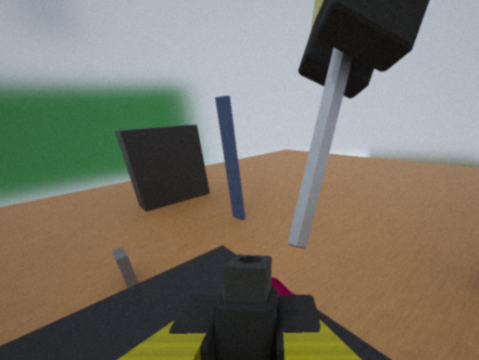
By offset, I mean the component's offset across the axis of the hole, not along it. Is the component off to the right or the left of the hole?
It's off to the right.
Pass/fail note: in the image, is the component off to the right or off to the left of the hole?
Off to the right
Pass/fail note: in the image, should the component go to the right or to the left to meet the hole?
To the left
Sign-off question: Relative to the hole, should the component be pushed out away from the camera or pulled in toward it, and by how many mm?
In toward the camera, 5.8 mm
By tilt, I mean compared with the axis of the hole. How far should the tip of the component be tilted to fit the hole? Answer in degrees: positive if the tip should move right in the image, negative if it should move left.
+11.7°
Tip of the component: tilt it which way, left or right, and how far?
11.7° to the right
